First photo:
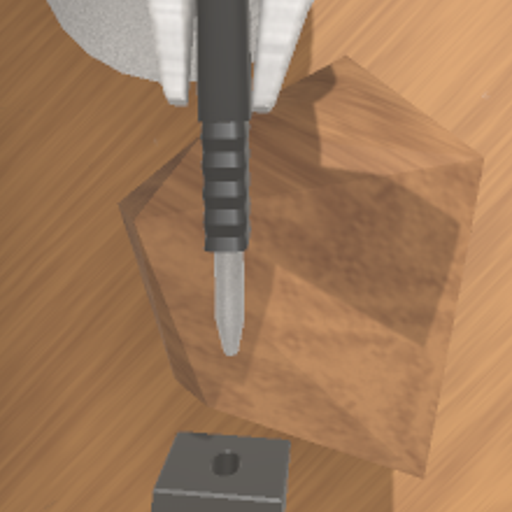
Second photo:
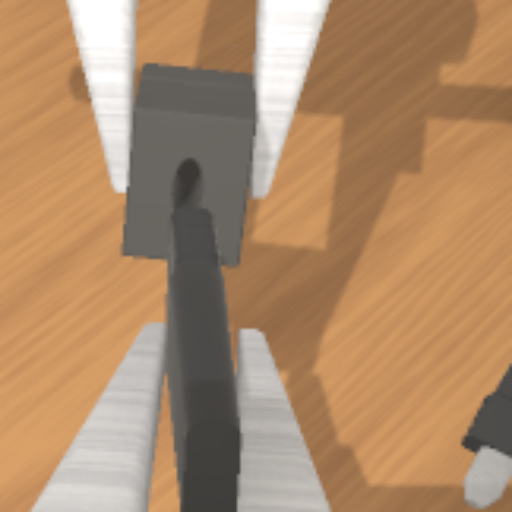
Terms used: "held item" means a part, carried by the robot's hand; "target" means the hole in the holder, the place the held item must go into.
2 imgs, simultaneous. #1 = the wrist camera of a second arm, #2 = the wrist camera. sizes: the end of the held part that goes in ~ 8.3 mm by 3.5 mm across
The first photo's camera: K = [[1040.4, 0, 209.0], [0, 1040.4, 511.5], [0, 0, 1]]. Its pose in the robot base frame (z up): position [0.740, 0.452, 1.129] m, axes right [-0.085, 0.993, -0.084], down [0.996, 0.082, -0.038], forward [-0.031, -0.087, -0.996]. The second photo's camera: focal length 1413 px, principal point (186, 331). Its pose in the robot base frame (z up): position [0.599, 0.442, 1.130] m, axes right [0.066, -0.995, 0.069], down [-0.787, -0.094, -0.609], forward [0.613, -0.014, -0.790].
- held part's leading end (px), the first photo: (231, 351)
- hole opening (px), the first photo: (225, 462)
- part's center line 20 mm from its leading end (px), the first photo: (227, 184)
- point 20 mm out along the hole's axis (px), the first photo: (233, 312)
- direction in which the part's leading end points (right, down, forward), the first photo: [0.03, 0.91, 0.42]
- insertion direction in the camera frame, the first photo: [-0.04, 0.90, 0.43]
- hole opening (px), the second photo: (187, 190)
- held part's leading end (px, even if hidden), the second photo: (184, 231)
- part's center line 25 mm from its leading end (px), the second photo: (193, 317)
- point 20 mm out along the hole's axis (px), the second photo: (183, 245)
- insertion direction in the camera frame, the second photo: [0.03, -0.42, 0.91]
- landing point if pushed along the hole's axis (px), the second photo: (187, 190)
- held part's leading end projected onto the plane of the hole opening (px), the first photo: (225, 462)
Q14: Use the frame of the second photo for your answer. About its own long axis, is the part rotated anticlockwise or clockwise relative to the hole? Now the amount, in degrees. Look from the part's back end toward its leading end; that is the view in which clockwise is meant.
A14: anticlockwise, 3°
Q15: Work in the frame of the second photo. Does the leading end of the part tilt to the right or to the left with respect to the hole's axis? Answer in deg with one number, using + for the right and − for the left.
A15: -4
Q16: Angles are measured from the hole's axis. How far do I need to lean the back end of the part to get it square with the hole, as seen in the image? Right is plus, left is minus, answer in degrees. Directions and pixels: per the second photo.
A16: -4°
